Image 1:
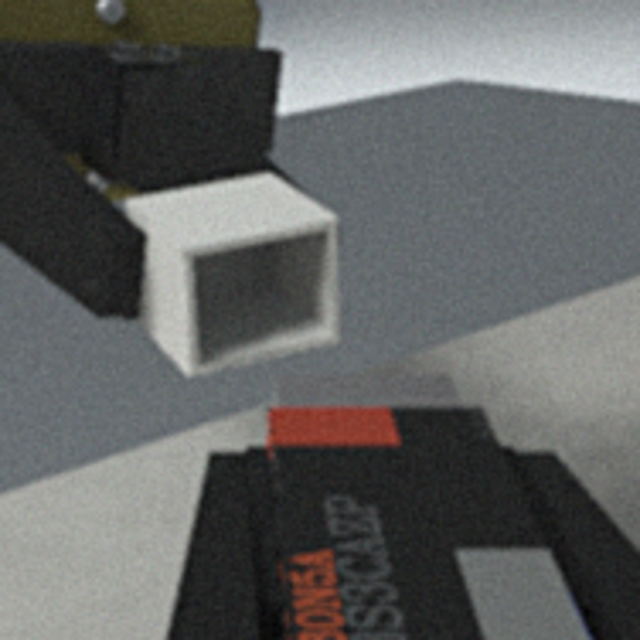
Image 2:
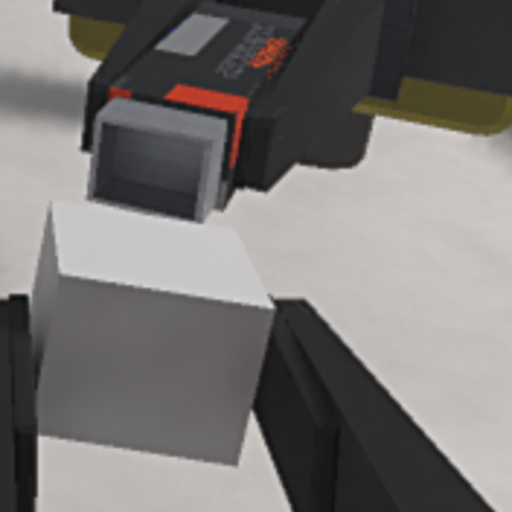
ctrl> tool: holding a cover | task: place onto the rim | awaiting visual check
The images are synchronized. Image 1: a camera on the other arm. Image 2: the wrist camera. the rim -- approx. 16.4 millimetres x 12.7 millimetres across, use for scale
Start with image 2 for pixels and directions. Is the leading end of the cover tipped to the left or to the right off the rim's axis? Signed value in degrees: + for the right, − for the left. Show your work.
Leading end at (127, 283)
10 mm back along its center line: (138, 325)
If it were straight, that would be at (100, 323)
The difference has a component of 36.8 px to the right
At about 9.82 px/mm, that's 36.8 / 9.82 = 3.7 mm
Its tail end leans asin(3.7 / 10) = 22° that way, so its leading end points to the left
Final answer: -22
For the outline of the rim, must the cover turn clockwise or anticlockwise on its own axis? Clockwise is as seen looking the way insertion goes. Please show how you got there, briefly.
Across its leading end, its midline runs from (36, 268) to (218, 298)
Matched to the rim, that would run from (35, 275) to (220, 292)
So it's rolled about 4° clockwise
Final answer: Anticlockwise
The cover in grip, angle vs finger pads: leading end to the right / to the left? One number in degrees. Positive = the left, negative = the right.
0
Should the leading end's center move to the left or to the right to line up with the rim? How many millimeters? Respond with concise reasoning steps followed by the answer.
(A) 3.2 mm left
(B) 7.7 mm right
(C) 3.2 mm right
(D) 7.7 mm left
Leading end at (127, 283), rim at (147, 171)
Gap along the axis ≈ 36.8 mm
Pushed straight on, it lands at (203, 175)
Its miss has a component of 56.3 px to the right
Scale that way ≈ 7.34 px/mm
Offset = 56.3 / 7.34 = 7.7 mm
Final answer: D
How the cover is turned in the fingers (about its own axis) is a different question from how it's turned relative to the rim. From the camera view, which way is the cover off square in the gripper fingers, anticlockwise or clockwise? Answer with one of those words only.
clockwise
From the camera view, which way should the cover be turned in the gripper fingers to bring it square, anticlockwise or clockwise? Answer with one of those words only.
anticlockwise
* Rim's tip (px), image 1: (360, 438)
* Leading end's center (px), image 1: (264, 297)
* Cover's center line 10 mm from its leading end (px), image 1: (231, 269)
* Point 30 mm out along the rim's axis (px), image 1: (333, 327)
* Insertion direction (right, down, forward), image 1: [0.00, 0.21, -0.98]
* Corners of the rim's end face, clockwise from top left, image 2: (95, 115), (213, 140), (200, 228), (85, 200)
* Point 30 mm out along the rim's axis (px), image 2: (79, 253)
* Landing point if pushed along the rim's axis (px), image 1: (279, 426)
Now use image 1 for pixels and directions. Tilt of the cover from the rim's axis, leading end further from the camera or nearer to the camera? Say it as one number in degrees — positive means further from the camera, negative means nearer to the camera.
+7
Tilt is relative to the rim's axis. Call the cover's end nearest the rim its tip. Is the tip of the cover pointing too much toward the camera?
No
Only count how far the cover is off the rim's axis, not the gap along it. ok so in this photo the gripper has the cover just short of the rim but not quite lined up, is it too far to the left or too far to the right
too far to the left
